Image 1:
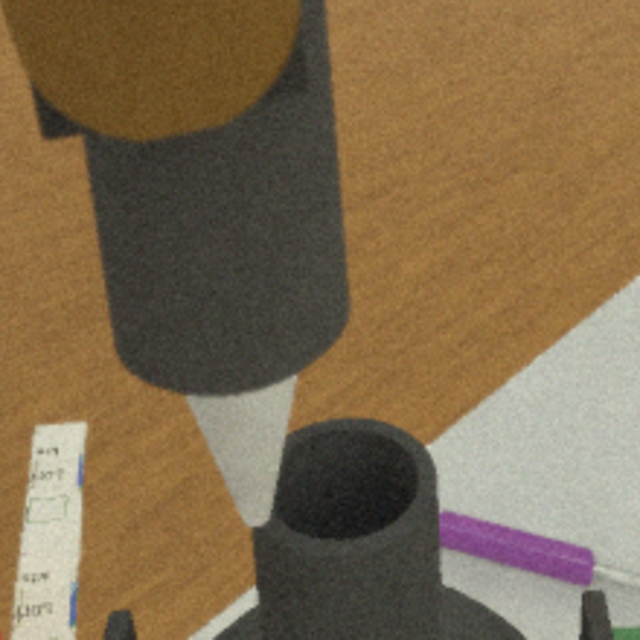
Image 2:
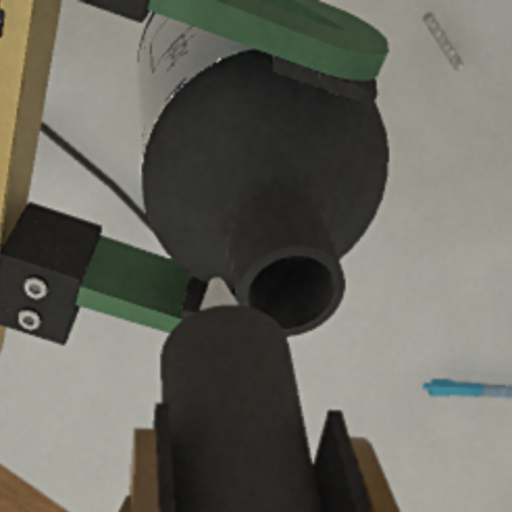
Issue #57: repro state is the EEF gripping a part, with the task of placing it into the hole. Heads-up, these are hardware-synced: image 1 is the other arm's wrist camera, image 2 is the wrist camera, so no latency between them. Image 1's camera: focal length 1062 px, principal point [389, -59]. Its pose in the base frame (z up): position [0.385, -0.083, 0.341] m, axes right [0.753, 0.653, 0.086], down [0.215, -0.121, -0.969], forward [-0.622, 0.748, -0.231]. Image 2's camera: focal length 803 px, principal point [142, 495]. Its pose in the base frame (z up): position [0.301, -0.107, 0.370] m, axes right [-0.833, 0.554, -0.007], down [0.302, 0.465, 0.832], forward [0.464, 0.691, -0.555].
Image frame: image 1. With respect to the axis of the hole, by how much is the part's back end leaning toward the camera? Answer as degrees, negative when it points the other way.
2
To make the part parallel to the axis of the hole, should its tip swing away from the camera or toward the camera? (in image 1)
Toward
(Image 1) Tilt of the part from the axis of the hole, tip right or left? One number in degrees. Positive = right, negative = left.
1
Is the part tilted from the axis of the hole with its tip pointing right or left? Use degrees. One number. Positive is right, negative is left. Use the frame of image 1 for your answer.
1
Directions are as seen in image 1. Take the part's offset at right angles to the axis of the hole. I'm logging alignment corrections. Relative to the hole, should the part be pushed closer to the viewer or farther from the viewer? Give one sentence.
It should be pushed farther from the viewer.
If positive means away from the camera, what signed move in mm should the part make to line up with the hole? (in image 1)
+14.8 mm
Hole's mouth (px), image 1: [343, 481]
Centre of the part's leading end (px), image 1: [256, 515]
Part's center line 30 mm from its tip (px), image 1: [215, 157]
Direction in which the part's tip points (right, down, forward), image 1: [0.06, 0.96, 0.27]
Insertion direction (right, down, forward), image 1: [0.04, 0.97, 0.24]
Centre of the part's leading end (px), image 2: [216, 283]
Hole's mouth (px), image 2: [290, 293]
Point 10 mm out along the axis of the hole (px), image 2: [300, 332]
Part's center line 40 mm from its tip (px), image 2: [238, 484]
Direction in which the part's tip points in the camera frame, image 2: [0.00, -0.74, 0.67]
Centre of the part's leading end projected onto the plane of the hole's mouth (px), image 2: [210, 243]
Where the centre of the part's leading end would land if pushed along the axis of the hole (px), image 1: [266, 629]
